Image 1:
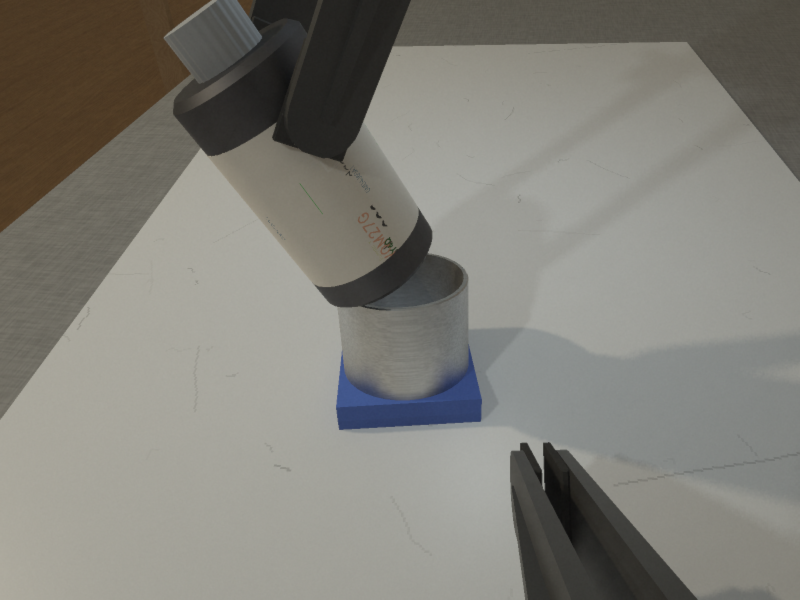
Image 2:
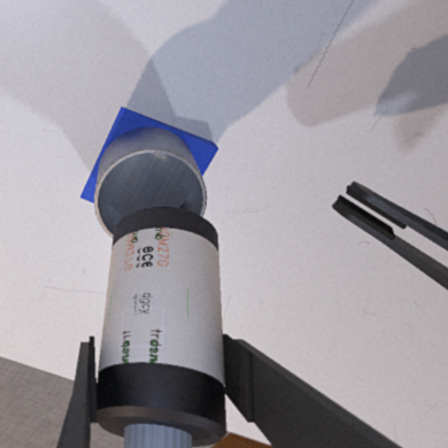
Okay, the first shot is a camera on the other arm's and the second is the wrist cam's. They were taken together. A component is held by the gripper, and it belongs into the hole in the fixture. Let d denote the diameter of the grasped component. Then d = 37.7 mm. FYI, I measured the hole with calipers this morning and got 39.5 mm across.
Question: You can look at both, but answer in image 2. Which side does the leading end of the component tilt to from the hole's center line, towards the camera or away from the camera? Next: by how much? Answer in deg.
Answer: towards, 28 degrees

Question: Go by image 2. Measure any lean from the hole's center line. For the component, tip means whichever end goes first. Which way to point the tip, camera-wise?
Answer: Away from the camera.

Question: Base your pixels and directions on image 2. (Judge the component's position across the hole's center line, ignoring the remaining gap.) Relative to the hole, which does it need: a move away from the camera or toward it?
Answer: toward

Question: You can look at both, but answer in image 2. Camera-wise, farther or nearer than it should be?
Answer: Farther
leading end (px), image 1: (380, 265)
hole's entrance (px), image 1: (401, 277)
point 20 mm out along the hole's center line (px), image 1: (398, 218)
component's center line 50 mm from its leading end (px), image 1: (278, 126)
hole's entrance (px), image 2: (149, 202)
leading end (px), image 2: (164, 234)
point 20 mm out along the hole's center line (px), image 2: (152, 225)
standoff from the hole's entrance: 0.009 m
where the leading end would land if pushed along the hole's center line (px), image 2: (162, 224)
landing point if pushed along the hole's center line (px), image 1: (382, 291)
